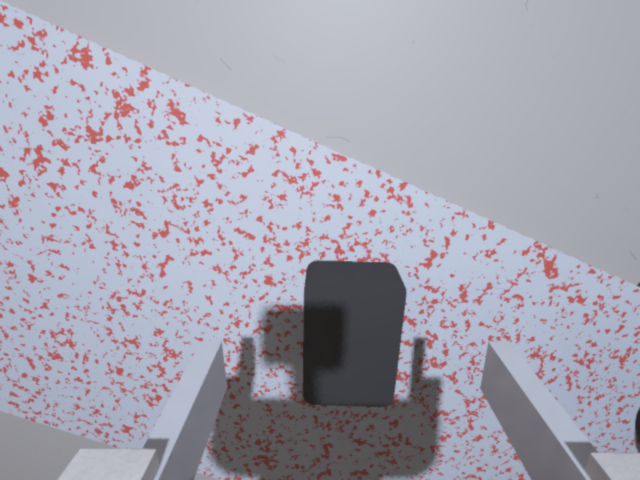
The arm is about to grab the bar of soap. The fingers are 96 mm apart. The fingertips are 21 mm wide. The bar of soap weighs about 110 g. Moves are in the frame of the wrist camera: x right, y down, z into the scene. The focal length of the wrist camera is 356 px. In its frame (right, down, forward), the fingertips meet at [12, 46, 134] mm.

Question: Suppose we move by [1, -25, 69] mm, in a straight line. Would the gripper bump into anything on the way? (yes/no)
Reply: no
